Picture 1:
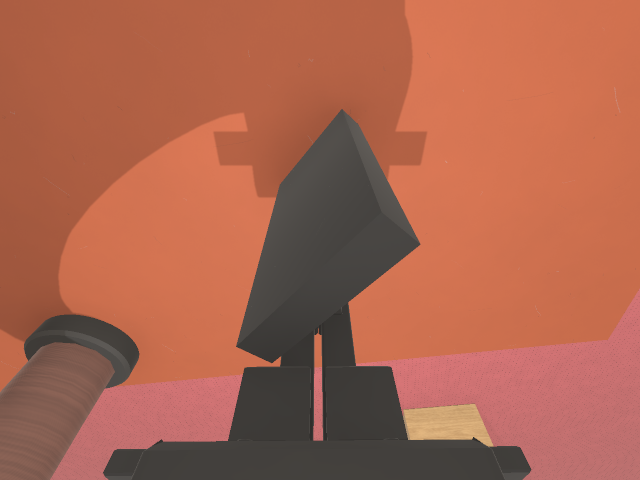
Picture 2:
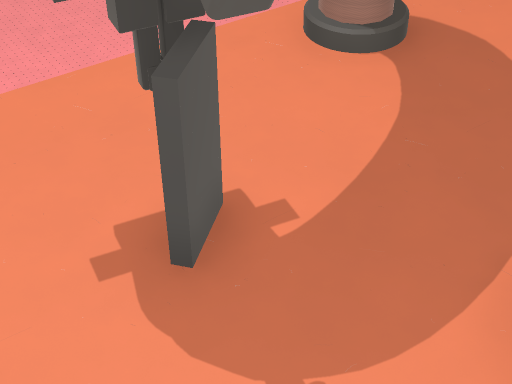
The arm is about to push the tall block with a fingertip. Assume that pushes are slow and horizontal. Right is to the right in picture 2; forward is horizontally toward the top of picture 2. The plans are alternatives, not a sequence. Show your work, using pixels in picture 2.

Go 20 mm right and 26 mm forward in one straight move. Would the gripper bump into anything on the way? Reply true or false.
Path of the gripper's tip: [163, 81] to [199, 59]
Height above the table: 84 mm to 84 mm
Nothing is in the way.
Answer: false

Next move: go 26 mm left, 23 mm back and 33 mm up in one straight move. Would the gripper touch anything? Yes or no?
Path of the gripper's tip: [163, 81] to [104, 50]
Height above the table: 84 mm to 117 mm
Nothing is in the way.
Answer: No
